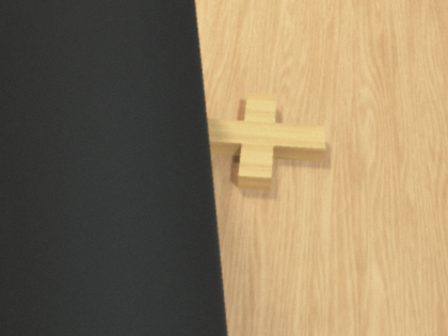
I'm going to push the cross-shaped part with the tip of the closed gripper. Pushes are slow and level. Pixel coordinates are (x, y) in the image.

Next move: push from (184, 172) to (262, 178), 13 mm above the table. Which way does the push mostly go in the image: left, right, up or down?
right

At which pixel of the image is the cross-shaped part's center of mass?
(258, 139)

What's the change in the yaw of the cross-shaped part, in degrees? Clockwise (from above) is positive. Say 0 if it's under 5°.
-20
